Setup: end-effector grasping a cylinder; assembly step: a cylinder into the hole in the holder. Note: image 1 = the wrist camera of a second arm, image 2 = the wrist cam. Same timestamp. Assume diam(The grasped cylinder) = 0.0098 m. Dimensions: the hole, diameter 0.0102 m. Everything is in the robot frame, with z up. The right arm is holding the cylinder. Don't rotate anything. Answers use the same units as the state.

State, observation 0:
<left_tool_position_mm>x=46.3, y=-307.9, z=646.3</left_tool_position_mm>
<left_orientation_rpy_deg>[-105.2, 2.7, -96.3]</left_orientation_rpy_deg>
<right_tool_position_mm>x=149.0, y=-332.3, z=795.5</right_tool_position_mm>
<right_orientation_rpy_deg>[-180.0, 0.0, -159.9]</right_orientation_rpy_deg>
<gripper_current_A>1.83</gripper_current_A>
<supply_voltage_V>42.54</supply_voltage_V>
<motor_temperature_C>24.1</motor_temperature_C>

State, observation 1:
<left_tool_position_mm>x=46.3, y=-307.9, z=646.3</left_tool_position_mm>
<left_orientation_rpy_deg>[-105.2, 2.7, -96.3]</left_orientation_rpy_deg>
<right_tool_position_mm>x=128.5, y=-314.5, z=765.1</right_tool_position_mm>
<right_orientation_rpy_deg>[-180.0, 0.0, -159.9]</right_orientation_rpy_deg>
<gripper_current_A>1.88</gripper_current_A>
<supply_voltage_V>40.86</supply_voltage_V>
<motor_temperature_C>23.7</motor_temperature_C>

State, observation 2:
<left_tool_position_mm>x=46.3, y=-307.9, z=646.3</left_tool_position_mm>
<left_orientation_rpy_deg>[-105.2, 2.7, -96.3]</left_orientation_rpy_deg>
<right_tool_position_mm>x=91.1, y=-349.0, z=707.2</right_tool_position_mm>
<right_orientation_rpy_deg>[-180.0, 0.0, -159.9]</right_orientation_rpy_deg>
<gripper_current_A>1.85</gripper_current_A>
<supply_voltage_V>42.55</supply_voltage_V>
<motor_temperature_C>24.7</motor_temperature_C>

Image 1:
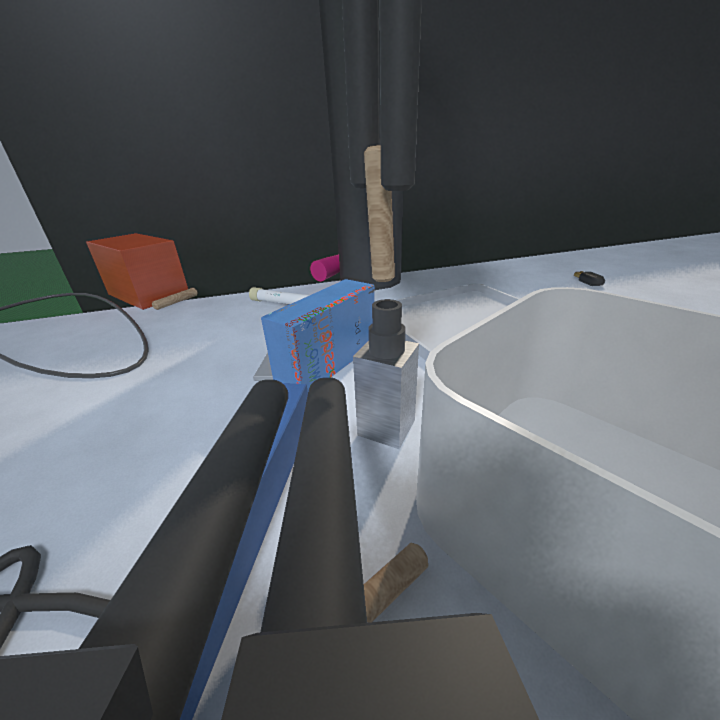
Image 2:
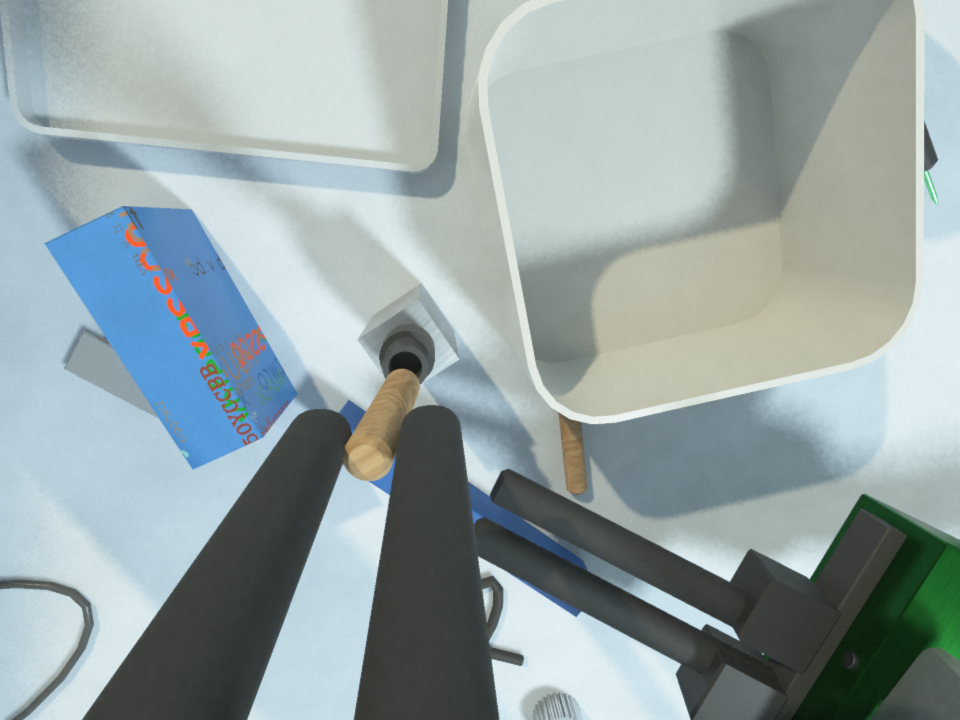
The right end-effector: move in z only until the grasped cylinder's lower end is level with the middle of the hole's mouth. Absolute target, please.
x=91.1, y=-349.0, z=695.2
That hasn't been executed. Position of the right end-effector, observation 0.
x=149.0, y=-332.3, z=795.5
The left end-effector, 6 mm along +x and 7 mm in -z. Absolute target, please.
x=52.3, y=-307.9, z=639.3
